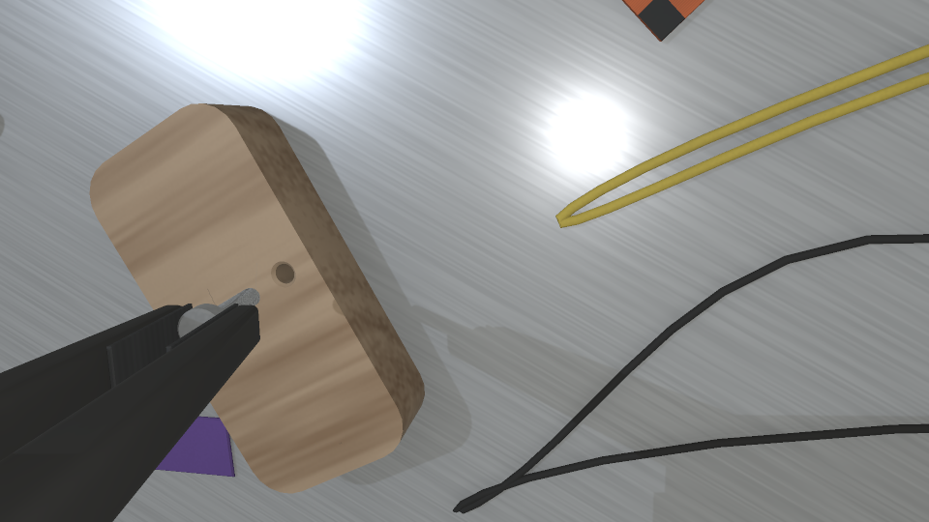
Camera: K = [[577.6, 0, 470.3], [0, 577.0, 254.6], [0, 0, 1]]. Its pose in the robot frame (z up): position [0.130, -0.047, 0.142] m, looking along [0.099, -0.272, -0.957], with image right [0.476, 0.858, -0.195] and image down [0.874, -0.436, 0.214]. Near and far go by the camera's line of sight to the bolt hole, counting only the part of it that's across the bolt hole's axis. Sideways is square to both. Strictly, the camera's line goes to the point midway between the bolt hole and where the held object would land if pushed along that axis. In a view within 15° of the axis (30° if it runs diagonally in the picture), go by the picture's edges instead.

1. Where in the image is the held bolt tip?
[251, 296]
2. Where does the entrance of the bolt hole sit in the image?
[283, 274]
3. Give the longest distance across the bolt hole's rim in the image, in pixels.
21
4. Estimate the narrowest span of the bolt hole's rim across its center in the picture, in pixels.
18
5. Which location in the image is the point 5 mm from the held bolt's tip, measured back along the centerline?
[241, 302]
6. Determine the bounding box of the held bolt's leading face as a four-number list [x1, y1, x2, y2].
[241, 287, 260, 305]
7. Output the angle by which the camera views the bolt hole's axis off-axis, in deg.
33
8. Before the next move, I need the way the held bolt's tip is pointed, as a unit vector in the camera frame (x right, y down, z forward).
[0.00, -0.17, 0.98]
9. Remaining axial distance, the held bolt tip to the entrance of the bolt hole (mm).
17.7 mm
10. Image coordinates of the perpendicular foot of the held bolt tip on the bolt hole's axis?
[240, 295]
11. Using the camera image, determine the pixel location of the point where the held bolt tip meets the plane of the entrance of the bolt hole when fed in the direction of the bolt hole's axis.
[292, 275]
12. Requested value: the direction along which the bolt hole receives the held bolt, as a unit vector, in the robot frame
[0.00, 0.00, -1.00]
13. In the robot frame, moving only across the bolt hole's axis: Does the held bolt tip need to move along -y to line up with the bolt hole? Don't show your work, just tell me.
Yes
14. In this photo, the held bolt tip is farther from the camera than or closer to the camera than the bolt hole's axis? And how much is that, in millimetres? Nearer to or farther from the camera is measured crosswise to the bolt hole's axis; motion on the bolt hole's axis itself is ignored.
2.0 mm closer
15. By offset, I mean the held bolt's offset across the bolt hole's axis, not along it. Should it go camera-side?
No.
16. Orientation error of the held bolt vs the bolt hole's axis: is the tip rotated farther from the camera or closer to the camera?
Farther
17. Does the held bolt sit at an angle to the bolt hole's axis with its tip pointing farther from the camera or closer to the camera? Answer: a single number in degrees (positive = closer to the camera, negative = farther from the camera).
-11
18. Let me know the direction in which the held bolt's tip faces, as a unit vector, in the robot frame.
[-0.06, -0.19, -0.98]
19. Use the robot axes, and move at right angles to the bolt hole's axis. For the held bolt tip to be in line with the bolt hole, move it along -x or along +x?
-x
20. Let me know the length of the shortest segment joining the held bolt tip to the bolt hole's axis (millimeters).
2.4
